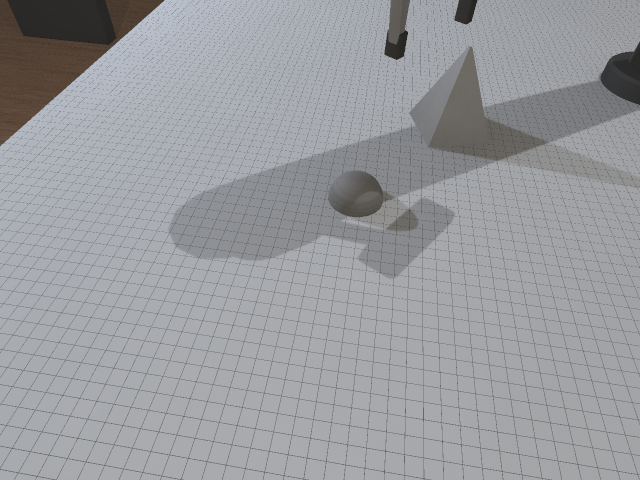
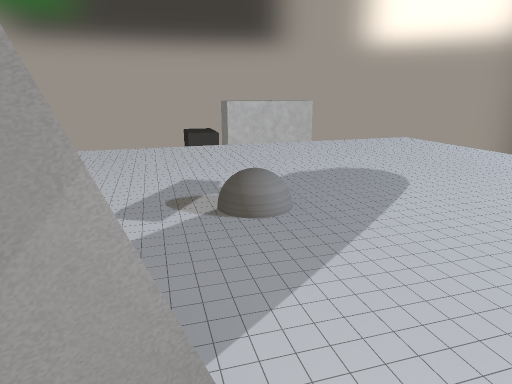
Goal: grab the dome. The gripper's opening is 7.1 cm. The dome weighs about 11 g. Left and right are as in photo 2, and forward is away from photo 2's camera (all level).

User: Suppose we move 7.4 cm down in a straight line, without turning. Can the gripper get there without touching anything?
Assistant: Yes.
